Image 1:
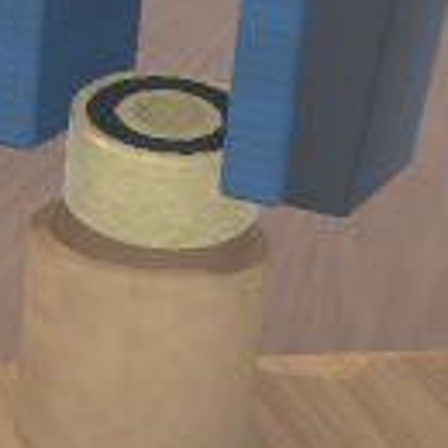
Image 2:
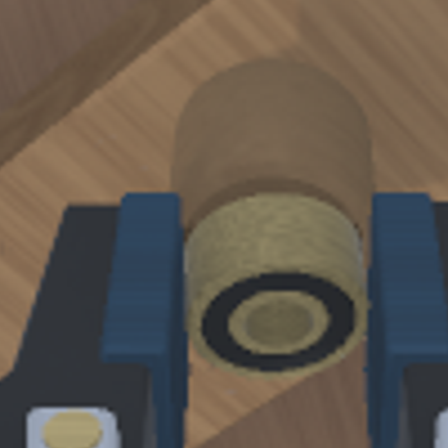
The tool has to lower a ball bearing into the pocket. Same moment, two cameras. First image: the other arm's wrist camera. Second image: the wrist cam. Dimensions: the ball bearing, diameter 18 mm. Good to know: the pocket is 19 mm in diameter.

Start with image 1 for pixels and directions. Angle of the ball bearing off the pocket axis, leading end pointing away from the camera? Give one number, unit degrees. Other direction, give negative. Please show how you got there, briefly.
Leading end at (160, 198)
10 mm back along its center line: (170, 102)
If it were straight, that would be at (170, 95)
The difference has a component of 5.8 px toward the camera
At about 3.05 px/mm, that's 5.8 / 3.05 = 1.9 mm
Its rear end leans asin(1.9 / 10) = 11° that way, so its leading end points away from the camera
Final answer: 11
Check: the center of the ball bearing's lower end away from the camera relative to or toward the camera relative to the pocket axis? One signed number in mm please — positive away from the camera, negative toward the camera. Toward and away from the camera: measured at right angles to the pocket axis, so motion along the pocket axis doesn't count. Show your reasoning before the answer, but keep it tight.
Image 1: leading end at (160, 198), pocket at (149, 233)
Image 2: leading end at (272, 257), pocket at (272, 252)
Let g be the gap along the axis, d the offset away from image 1's camera, and s the offset to the right in image 1
s ≈ 0.6 mm
In image 1 it looks 3.3 mm out along the axis: 0.94 g + 0.34 d = 3.3
In image 2 it looks 0.4 mm out along the axis: 0.6 g - 0.74 d - 0.3 s = 0.4
Solving: g = 2.9 mm, d = 1.6 mm
Final answer: 1.6
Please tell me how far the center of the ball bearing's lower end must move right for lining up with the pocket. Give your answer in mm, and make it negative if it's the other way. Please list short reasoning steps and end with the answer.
Leading end at (160, 198), pocket at (149, 233)
Gap along the axis ≈ 3.0 mm
Pushed straight in, it lands at (156, 228)
Its miss has a component of 6.5 px right
Scale that way ≈ 10.73 px/mm
Offset = 6.5 / 10.73 = 0.6 mm
Final answer: -0.6
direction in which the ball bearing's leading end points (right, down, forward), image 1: [-0.07, 0.85, 0.52]
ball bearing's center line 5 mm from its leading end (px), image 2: (275, 294)
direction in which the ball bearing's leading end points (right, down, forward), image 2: [-0.07, -0.72, 0.69]
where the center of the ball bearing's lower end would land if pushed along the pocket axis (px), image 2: (272, 239)
